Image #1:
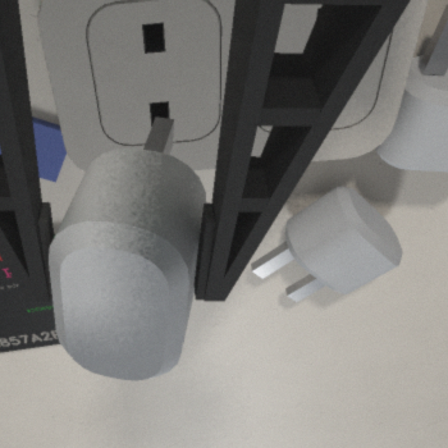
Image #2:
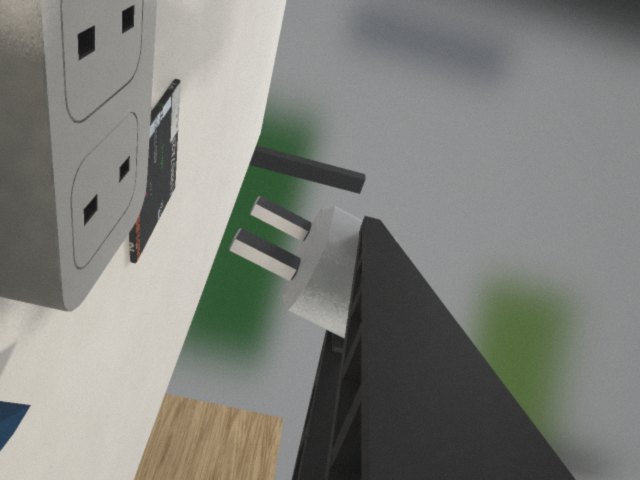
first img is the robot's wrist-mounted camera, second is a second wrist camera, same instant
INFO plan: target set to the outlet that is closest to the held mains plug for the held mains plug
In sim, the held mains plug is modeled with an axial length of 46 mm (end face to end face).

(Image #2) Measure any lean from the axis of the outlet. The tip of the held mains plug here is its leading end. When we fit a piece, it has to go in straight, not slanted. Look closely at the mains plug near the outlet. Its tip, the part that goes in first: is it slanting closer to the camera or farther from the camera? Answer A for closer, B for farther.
A
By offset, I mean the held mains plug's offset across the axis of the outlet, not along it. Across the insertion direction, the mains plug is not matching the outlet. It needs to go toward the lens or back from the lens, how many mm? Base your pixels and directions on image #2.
Toward the lens, 0.8 mm.
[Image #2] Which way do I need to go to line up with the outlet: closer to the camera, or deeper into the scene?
Closer to the camera.
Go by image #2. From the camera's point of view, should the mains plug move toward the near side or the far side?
Toward the near side.
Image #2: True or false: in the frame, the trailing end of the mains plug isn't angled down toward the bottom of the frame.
False
